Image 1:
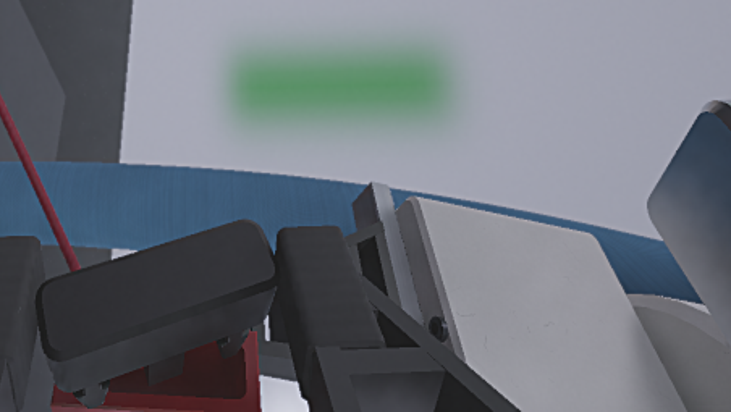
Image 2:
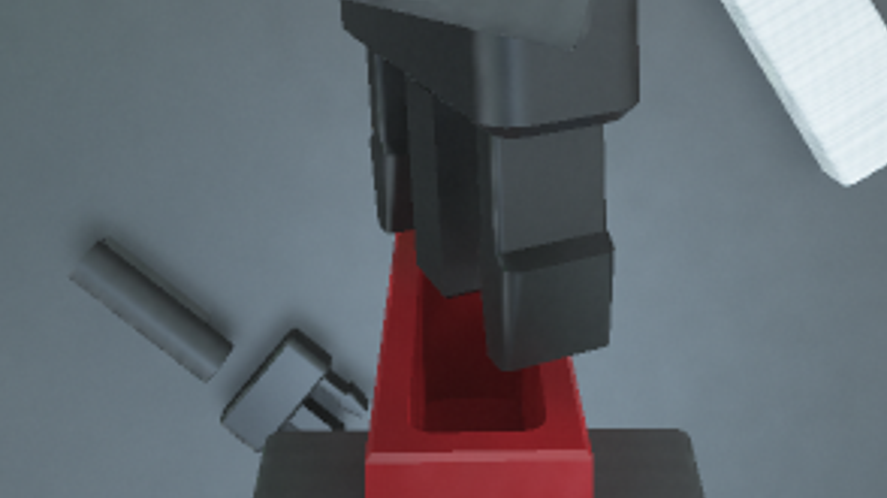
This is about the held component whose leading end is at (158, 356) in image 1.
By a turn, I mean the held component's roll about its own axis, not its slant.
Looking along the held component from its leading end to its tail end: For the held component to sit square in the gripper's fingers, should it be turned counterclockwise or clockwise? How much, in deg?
counterclockwise, 16°
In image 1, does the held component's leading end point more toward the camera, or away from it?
away
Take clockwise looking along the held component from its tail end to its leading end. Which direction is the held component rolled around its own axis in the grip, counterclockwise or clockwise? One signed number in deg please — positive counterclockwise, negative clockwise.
16
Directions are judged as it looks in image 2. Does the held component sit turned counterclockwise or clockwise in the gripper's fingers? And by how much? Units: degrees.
counterclockwise, 16°
